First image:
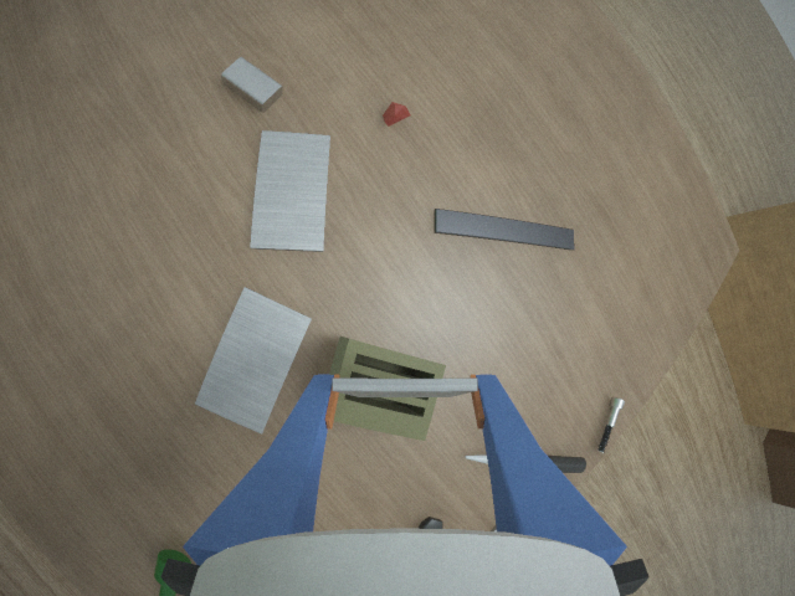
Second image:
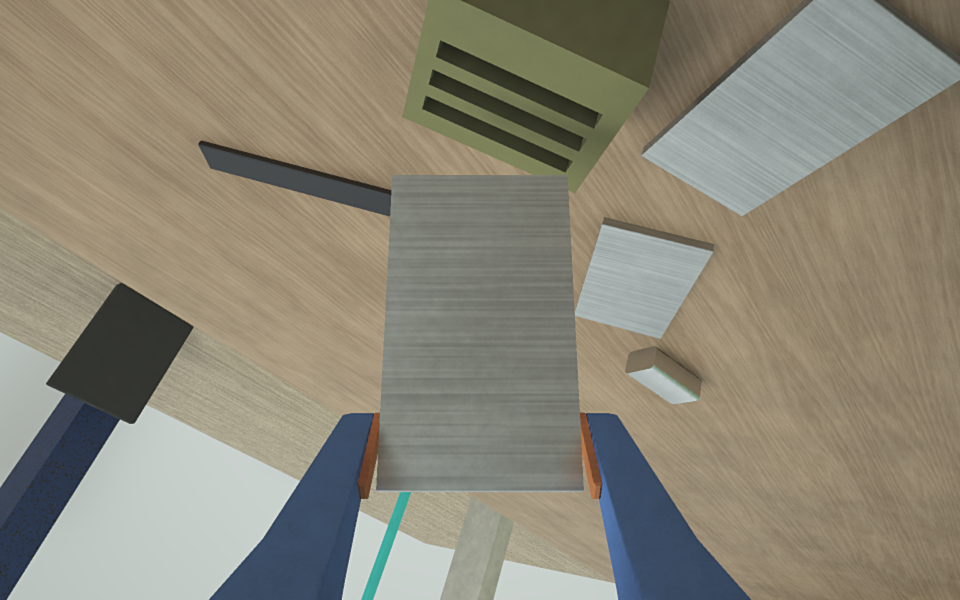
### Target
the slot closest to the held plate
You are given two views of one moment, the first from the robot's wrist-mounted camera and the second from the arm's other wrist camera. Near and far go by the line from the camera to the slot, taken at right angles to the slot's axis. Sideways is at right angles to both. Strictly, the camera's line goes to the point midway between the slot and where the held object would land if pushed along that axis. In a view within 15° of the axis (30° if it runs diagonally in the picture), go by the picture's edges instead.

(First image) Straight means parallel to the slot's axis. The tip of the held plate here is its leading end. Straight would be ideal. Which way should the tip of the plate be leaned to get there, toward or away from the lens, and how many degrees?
Toward the lens, 21°
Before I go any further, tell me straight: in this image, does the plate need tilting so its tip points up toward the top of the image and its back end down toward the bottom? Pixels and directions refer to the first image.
Yes
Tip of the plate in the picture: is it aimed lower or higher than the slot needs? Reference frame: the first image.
lower
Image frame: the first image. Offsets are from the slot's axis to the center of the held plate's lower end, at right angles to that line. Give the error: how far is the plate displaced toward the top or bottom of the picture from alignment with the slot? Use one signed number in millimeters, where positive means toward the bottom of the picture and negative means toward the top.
-0.6 mm
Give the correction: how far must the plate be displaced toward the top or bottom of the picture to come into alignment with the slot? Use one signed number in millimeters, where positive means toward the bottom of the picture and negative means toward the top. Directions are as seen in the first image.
+0.6 mm
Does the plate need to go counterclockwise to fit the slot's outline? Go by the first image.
No
